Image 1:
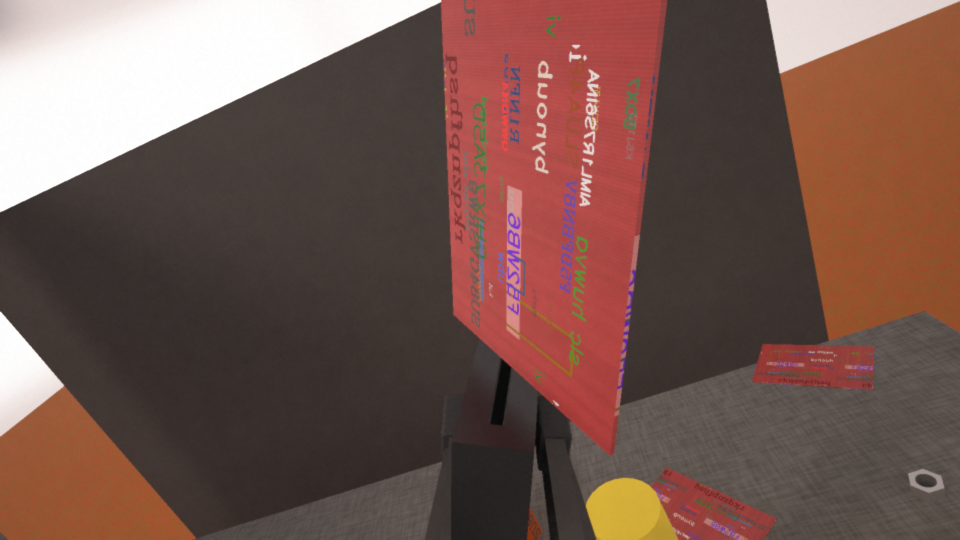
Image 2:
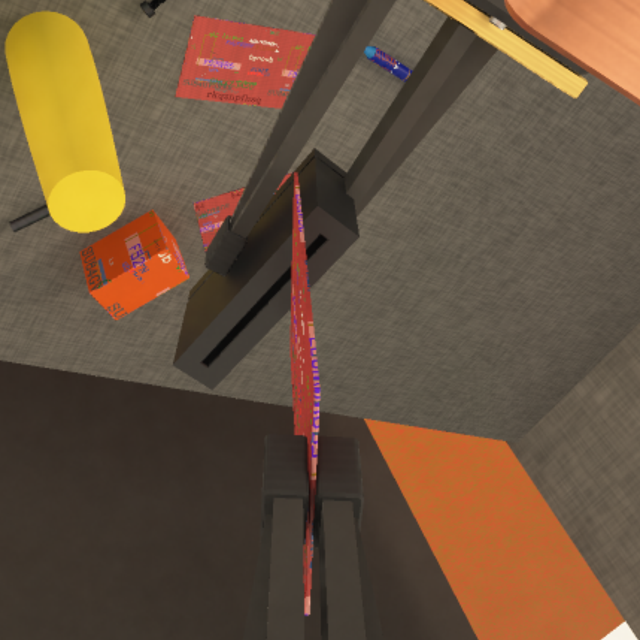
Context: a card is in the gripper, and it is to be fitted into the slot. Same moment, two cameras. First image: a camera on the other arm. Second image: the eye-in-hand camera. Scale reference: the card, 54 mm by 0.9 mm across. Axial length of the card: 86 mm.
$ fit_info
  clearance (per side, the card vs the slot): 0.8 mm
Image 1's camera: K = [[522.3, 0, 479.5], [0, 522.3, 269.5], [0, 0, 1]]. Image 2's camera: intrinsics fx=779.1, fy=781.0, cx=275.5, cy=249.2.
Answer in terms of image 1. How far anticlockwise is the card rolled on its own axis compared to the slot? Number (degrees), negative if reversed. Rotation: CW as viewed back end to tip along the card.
+38
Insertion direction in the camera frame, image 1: [-0.02, 0.92, 0.39]
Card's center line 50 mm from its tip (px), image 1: (522,111)
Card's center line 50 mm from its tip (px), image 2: (302,382)
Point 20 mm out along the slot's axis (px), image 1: (513,269)
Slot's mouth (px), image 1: (509,347)
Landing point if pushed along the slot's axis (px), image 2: (293,254)

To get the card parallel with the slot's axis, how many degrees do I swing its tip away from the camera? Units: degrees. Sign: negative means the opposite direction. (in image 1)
-1
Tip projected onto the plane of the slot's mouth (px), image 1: (515,395)

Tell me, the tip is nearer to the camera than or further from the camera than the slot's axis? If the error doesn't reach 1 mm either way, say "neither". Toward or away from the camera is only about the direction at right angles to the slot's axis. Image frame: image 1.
Nearer

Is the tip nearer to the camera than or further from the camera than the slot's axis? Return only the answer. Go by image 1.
Nearer

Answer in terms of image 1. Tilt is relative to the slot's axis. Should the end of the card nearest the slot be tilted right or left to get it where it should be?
left

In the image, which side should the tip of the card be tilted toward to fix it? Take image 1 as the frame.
Left
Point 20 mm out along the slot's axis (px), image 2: (258,345)
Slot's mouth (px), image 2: (261,304)
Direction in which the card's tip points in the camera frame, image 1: [0.01, 0.91, 0.41]
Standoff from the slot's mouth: 5.9 mm
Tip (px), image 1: (517,370)

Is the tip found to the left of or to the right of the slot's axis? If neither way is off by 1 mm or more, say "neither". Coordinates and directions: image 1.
Right

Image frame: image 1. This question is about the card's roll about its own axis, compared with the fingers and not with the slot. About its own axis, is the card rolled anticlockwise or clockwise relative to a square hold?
Anticlockwise
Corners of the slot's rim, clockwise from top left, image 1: (513,296), (521,296), (502,424), (489,423)
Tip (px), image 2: (293,265)
